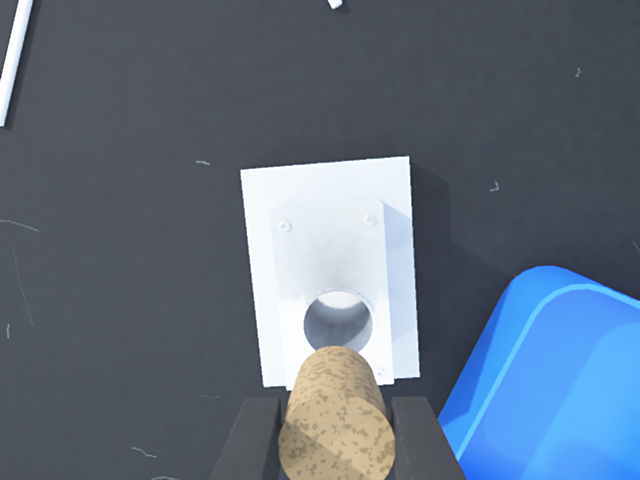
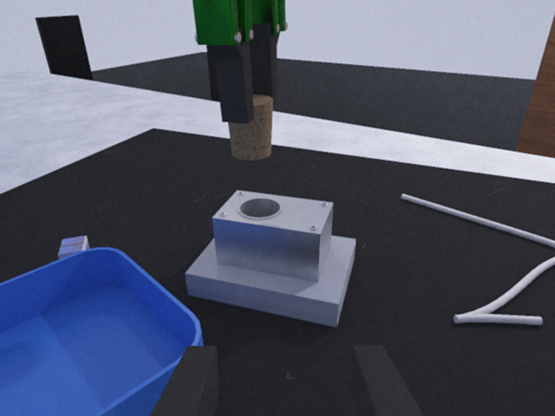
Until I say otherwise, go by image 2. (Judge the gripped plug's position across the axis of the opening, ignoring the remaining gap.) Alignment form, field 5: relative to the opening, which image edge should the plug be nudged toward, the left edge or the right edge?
Right edge
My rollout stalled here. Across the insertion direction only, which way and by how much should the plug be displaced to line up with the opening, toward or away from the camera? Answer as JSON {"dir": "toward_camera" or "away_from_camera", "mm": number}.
{"dir": "toward_camera", "mm": 3.3}
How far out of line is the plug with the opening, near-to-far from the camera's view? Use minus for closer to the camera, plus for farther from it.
+3.3 mm
